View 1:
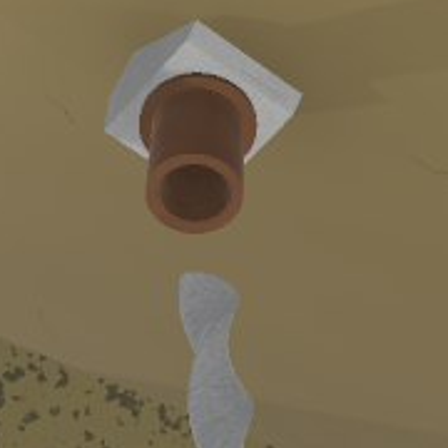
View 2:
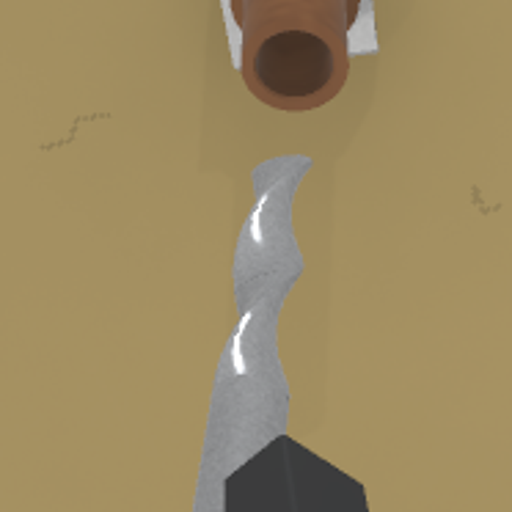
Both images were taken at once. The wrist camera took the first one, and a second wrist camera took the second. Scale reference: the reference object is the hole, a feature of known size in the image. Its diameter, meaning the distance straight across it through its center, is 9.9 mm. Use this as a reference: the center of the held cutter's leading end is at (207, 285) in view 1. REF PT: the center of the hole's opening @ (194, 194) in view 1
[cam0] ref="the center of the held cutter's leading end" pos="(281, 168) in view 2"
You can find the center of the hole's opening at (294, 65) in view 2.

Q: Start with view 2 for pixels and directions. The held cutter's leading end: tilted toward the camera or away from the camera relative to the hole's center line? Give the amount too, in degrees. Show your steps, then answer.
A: If it were straight, the held cutter would be seen about 35° from end-on
It's seen about 38° from end-on
Its rear end leans 38 - 35 = 3° away from the camera, so its leading end points toward the camera
So: 3° toward
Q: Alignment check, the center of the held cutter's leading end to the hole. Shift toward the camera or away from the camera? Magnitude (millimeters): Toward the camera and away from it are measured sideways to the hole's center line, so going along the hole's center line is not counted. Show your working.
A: View 2: leading end at (281, 168), hole at (294, 65)
View 1: leading end at (207, 285), hole at (194, 194)
Let g be the gap along the axis, d the offset away from view 2's camera, and s the offset to the right in view 2
s ≈ -1.5 mm
In view 2 it looks 12.1 mm out along the axis: 0.52 g + 0.86 d + 0.01 s = 12.1
In view 1 it looks 11.6 mm out along the axis: 0.58 g - 0.58 d - 0.57 s = 11.6
Solving: g = 20.3 mm, d = 1.8 mm
So: 1.8 mm toward
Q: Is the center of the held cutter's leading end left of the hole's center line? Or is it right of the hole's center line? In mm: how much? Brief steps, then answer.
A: Leading end at (281, 168), hole at (294, 65)
Gap along the axis ≈ 20.4 mm
Pushed straight in, it lands at (283, 77)
Its miss has a component of 11.5 px left
Scale that way ≈ 7.78 px/mm
Offset = 11.5 / 7.78 = 1.5 mm
So: 1.5 mm left
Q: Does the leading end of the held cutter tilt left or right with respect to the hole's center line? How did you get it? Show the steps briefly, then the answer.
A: Leading end at (281, 168)
30 mm back along its center line: (257, 350)
If it were straight, that would be at (279, 337)
The difference has a component of 22.6 px left
At about 9.83 px/mm, that's 22.6 / 9.83 = 2.3 mm
Its rear end leans asin(2.3 / 30) = 4° that way, so its leading end points right
So: Right
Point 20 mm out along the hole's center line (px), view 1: (189, 283)
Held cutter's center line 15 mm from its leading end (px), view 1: (216, 364)
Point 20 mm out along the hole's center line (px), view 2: (294, 153)
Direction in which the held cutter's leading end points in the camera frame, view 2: [0.11, -0.53, 0.84]
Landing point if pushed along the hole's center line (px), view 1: (210, 193)
